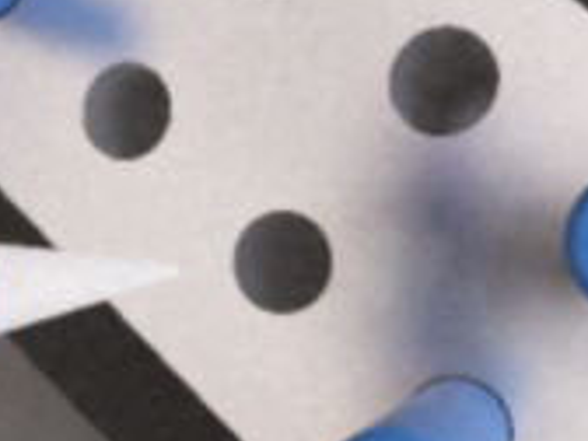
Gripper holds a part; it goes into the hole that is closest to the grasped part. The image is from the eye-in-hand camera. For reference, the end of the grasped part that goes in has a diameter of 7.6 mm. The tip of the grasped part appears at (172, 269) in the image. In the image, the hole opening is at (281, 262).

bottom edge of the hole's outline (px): (282, 315)
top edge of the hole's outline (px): (281, 209)
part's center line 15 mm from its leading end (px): (104, 276)
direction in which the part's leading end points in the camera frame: [0.35, -0.03, 0.94]
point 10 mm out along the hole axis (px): (258, 262)
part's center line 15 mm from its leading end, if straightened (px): (104, 270)
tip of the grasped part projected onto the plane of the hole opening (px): (284, 267)

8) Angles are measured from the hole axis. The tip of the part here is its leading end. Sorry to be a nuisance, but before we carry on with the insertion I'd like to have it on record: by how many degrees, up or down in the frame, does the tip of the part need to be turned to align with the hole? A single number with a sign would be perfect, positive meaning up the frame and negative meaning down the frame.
-2°

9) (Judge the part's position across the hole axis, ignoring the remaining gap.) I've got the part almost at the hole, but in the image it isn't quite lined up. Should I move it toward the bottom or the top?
top

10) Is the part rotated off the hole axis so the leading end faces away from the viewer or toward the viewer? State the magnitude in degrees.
0°

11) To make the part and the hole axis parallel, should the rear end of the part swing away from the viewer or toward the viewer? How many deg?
0°
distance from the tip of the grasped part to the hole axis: 0.0009 m
